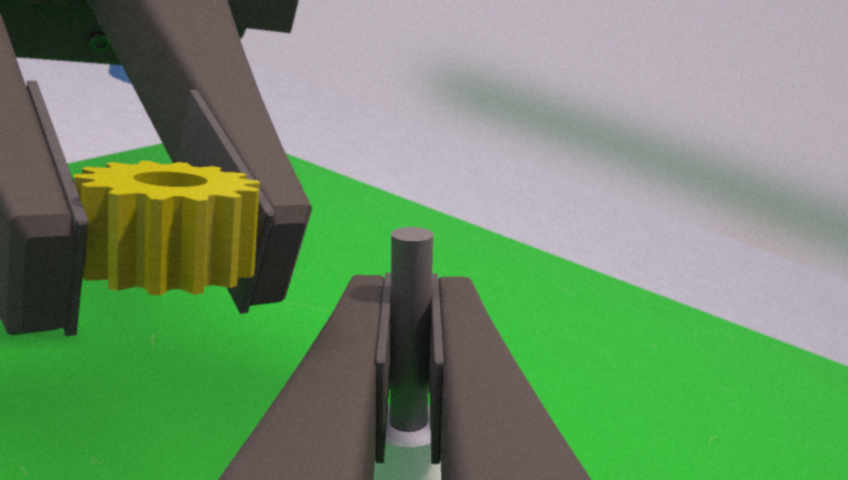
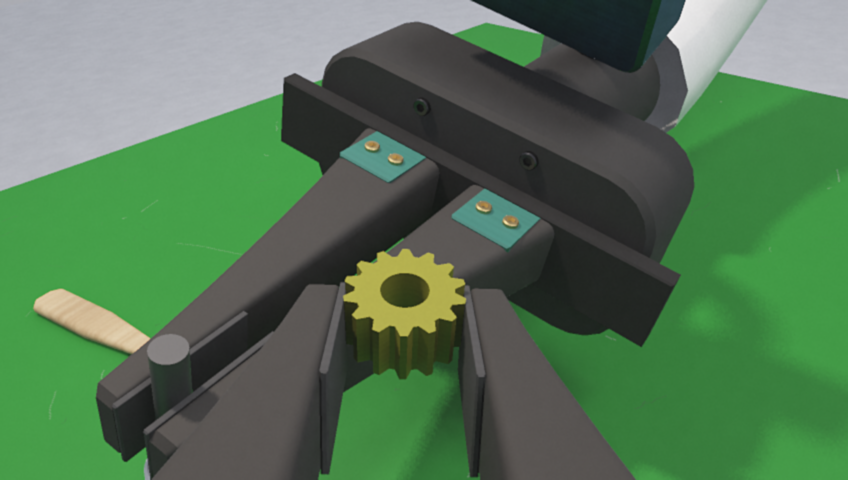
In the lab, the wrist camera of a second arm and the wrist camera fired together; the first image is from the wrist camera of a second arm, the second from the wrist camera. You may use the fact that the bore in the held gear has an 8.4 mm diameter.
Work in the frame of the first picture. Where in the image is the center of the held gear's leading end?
(168, 265)
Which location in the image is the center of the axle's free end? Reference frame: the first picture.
(412, 233)
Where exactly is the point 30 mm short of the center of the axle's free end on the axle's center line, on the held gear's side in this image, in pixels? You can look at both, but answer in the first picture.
(416, 41)
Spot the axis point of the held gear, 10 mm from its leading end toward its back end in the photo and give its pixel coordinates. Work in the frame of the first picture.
(170, 185)
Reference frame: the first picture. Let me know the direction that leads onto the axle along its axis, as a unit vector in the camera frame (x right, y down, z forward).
[-0.03, 0.94, 0.34]
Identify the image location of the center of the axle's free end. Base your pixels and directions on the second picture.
(168, 349)
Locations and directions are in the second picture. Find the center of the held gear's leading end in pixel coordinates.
(403, 333)
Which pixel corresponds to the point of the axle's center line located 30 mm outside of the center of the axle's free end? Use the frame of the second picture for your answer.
(155, 213)
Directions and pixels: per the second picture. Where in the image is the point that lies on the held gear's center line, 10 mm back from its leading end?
(404, 293)
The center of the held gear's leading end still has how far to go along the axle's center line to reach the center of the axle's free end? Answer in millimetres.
4.9 mm
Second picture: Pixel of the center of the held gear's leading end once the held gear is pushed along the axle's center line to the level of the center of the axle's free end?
(400, 351)
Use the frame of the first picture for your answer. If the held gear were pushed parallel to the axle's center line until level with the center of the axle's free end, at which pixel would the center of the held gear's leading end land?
(172, 301)
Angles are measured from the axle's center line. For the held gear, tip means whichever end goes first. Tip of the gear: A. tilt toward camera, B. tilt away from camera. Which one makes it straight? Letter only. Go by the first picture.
B
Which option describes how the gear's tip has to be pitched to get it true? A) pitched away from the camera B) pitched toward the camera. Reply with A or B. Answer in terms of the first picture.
A
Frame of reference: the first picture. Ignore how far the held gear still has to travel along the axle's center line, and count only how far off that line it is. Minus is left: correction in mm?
33.7 mm
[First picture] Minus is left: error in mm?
-33.7 mm
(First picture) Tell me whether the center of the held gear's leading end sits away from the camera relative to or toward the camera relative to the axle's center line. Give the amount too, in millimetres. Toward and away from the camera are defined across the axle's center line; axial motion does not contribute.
toward, 22.4 mm
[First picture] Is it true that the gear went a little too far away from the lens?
No
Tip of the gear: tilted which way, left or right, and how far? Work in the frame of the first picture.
6° to the left
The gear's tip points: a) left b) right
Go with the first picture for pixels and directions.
a
